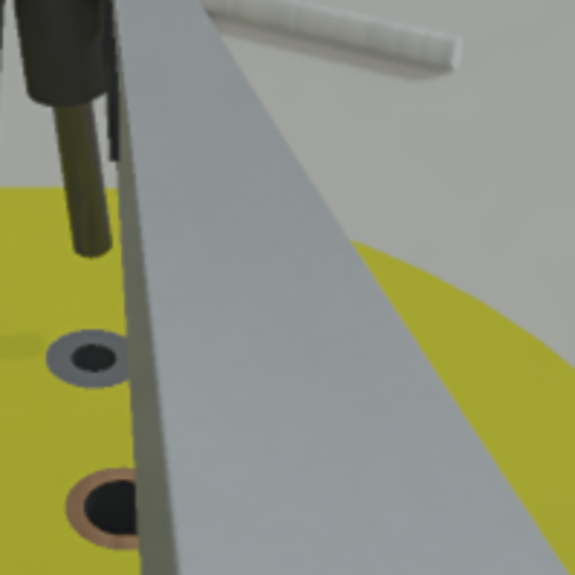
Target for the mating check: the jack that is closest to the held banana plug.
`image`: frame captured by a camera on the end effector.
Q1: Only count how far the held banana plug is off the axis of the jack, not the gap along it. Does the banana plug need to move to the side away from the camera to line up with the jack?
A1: No
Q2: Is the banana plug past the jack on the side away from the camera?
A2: Yes
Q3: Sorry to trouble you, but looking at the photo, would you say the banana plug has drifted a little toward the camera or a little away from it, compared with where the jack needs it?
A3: away
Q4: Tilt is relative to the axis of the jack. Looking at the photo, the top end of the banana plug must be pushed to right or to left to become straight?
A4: right
